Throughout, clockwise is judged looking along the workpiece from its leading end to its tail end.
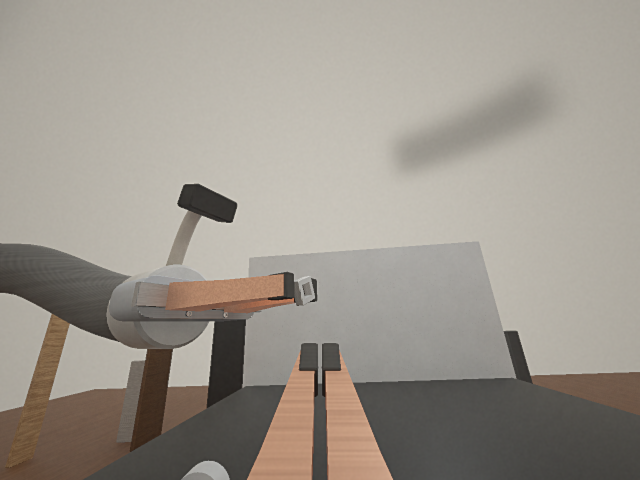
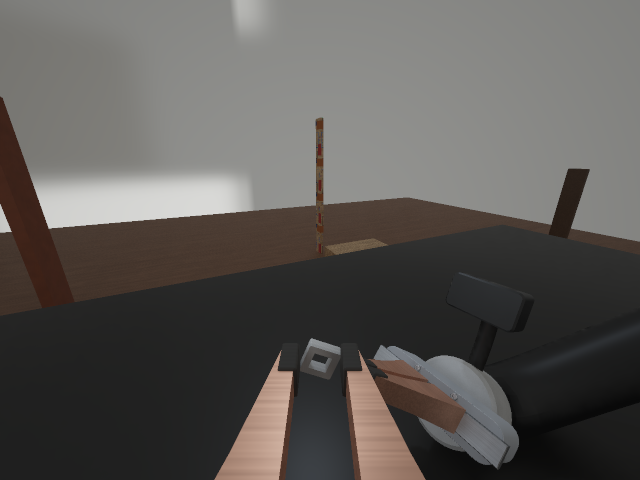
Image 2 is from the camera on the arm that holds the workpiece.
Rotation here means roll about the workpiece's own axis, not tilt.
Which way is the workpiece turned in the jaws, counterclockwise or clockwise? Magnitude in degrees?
Counterclockwise, 21°

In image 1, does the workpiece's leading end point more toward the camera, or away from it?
Toward
